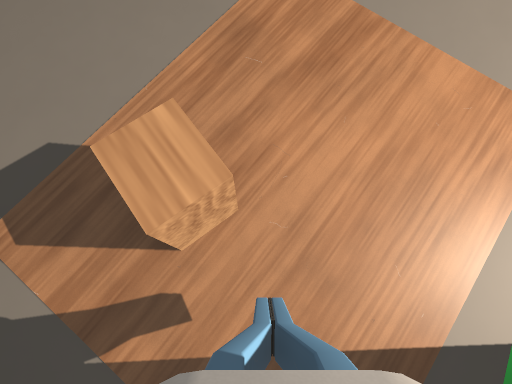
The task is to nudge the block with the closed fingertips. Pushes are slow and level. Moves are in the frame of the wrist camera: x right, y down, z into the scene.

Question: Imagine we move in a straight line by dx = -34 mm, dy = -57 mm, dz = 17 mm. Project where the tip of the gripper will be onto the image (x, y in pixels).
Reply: (205, 197)

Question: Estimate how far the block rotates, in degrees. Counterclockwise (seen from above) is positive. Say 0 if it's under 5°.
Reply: 12

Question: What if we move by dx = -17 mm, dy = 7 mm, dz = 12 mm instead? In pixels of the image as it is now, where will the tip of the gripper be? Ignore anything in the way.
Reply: (236, 316)

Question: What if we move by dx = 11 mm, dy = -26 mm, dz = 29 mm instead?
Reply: (286, 249)

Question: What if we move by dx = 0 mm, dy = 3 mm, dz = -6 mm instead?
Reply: (269, 324)

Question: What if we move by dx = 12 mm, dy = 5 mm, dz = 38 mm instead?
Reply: (285, 295)

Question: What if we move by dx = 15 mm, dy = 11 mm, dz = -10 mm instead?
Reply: (302, 348)

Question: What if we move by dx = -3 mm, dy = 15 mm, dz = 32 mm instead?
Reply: (262, 315)
